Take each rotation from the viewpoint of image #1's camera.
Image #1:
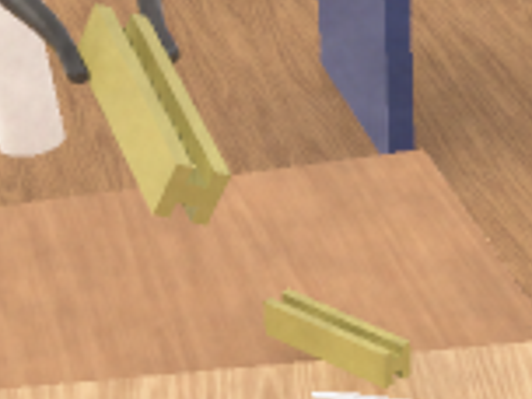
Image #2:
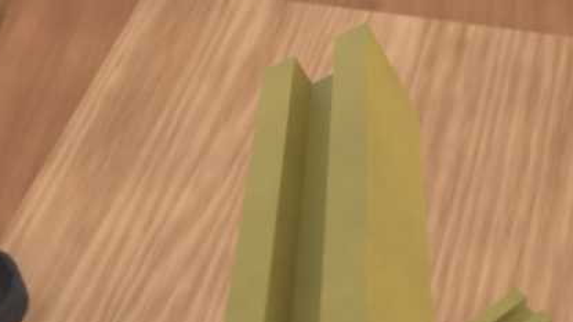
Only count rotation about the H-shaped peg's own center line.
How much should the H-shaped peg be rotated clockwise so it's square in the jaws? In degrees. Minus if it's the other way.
-27
